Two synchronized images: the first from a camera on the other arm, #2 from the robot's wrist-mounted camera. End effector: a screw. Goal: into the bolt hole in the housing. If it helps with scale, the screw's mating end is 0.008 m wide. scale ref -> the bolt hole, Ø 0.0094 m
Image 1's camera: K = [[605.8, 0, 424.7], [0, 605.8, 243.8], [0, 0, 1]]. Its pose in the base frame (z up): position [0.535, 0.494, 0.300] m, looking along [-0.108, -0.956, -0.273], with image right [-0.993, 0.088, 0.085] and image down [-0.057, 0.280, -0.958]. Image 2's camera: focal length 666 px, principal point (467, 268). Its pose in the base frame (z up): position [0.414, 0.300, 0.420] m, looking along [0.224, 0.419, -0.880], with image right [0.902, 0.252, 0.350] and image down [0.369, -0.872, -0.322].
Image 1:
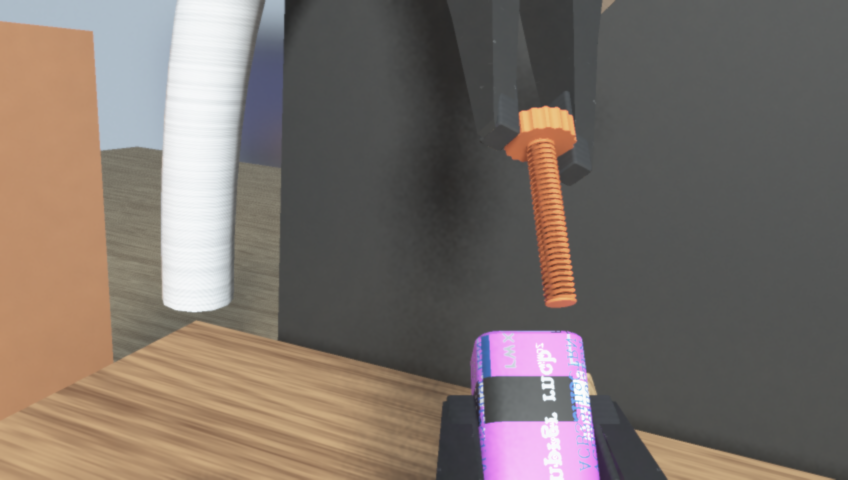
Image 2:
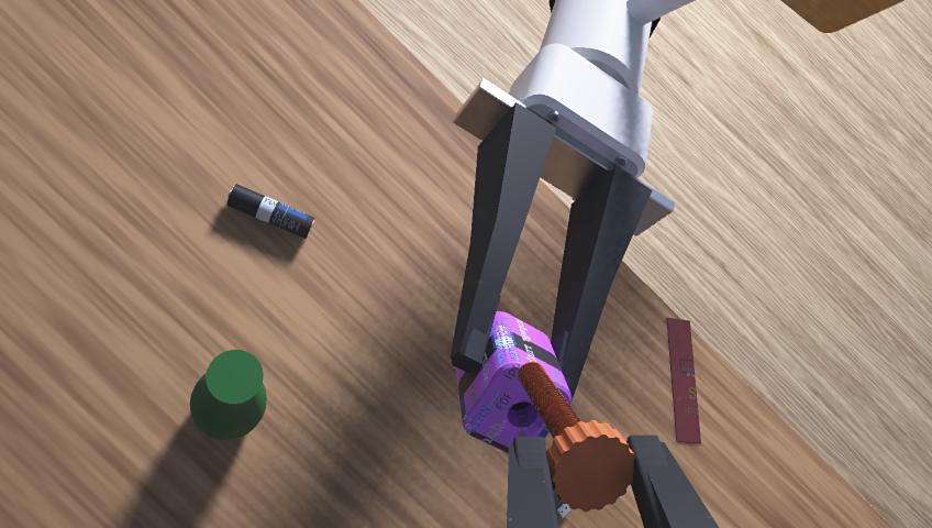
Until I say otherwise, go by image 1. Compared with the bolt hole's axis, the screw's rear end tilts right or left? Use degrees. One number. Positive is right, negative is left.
-1
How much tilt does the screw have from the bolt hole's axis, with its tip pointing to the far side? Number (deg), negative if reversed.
8
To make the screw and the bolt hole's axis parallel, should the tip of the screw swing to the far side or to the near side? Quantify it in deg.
8 deg to the near side
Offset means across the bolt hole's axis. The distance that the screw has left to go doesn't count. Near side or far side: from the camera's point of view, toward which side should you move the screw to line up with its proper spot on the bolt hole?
Far side
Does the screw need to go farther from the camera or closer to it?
Farther from the camera, by 14.7 mm.
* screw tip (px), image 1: (560, 303)
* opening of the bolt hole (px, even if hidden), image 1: (513, 349)
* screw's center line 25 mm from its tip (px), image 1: (548, 210)
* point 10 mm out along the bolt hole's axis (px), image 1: (510, 314)
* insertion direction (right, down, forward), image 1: [0.00, 0.88, -0.47]
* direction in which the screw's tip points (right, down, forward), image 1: [0.05, 0.94, -0.35]
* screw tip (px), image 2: (530, 372)
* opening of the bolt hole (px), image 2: (523, 418)
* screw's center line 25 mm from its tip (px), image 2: (558, 416)
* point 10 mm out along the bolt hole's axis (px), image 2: (528, 438)
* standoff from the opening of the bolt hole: 6.1 mm
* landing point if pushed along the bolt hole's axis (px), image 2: (527, 362)
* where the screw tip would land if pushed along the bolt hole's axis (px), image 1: (563, 327)
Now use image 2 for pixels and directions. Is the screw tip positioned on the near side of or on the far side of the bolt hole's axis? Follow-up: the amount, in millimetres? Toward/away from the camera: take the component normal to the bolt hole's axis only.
18.7 mm to the near side
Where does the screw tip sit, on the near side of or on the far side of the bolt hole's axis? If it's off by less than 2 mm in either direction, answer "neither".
near side
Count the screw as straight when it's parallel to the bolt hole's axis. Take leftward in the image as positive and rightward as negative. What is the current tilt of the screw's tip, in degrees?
8°
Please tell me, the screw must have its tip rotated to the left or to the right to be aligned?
To the right.
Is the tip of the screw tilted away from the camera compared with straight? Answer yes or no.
yes
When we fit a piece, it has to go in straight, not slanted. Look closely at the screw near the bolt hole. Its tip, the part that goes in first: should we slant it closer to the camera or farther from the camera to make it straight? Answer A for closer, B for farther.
A
